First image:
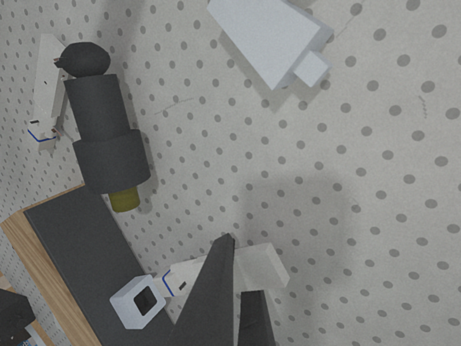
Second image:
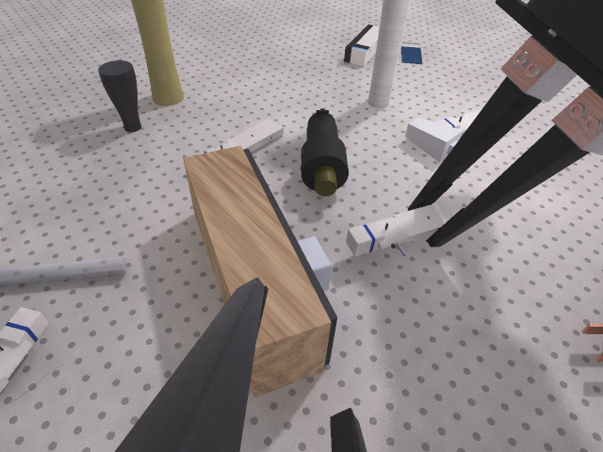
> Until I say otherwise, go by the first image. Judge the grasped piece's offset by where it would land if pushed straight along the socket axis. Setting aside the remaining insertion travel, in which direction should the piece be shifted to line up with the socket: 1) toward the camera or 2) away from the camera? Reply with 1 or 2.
2

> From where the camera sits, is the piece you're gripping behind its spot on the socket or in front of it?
In front

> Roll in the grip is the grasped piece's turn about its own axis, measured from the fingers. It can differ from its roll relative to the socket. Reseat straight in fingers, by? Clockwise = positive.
-8°

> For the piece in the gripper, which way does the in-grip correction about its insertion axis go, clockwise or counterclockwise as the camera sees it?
counterclockwise

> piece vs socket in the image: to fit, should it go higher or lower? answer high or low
low

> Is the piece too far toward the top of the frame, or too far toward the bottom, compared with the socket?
Too far toward the top
